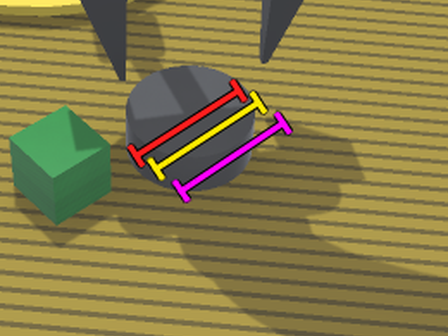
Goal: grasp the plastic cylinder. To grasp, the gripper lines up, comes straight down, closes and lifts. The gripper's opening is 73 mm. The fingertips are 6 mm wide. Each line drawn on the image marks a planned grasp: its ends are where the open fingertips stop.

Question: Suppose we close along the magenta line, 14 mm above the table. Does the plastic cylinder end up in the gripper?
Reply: No.
